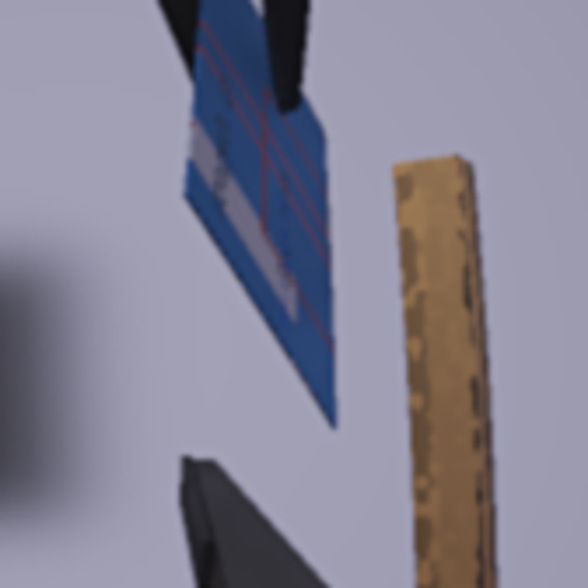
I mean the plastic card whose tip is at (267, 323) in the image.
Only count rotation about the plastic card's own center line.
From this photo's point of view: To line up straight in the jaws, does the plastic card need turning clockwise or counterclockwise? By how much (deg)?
Clockwise, 19.4°
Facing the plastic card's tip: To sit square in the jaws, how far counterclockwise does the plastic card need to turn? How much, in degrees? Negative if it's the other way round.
-19.4
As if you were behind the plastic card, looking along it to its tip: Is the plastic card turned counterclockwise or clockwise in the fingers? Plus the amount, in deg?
Clockwise, 19.4°
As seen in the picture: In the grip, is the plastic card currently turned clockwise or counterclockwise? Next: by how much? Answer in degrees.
Counterclockwise, 19.4°
